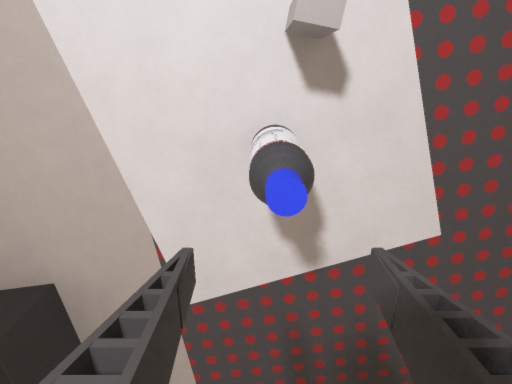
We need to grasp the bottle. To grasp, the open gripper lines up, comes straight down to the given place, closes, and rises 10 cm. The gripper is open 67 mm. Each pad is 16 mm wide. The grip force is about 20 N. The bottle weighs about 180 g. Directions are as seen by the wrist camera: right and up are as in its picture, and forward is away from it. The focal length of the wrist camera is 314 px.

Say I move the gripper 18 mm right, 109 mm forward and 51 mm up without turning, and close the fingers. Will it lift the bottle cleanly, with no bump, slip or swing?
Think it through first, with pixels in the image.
Open fingertips: (248, 161) and (339, 161)
Their height above the table: 118 mm
Way in: clear.
The fingers overlap it by 27 mm from their tips.
They meet a corner or a slope.
That's too steep for friction to hold.
Answer: No.

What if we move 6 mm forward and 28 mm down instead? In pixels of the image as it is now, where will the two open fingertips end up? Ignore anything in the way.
(197, 331) and (363, 331)

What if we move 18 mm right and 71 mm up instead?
(241, 81) and (415, 81)

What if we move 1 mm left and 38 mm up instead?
(192, 167) and (366, 167)

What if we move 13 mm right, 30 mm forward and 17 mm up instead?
(233, 215) and (373, 215)
